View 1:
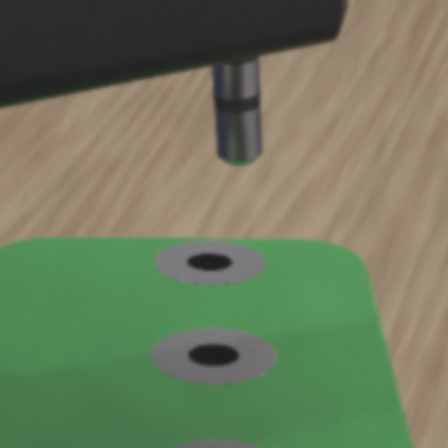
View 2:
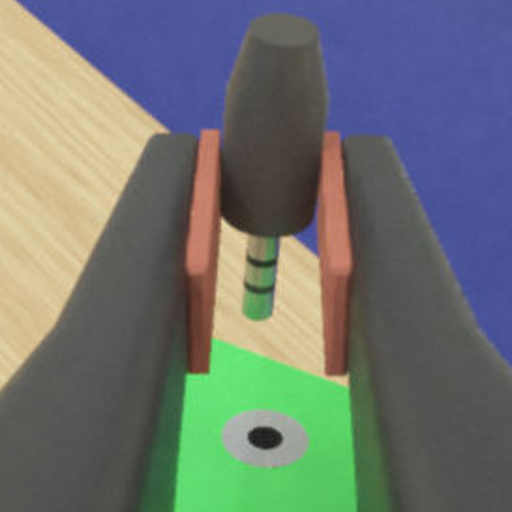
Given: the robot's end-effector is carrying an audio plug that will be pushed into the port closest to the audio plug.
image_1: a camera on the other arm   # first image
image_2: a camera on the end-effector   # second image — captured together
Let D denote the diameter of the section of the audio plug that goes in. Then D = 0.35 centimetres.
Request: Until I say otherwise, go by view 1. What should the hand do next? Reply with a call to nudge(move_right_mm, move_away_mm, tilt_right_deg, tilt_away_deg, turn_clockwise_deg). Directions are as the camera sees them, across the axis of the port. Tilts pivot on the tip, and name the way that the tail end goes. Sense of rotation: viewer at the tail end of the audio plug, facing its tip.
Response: nudge(-1.7, -3.4, 4, 2, 0)
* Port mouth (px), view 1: (213, 355)
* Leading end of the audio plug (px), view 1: (240, 159)
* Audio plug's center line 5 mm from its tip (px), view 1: (236, 94)
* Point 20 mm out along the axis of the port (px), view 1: (218, 102)
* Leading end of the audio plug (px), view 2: (256, 314)
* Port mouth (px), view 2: (265, 438)
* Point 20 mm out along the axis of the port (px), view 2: (281, 291)
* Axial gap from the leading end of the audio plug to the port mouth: 14.6 mm
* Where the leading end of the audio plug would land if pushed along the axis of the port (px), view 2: (246, 419)
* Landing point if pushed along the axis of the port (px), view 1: (235, 337)
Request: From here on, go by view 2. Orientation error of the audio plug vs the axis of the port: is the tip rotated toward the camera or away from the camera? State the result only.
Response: Away
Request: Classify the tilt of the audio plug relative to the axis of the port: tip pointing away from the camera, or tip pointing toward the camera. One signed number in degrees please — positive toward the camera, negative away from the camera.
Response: -5
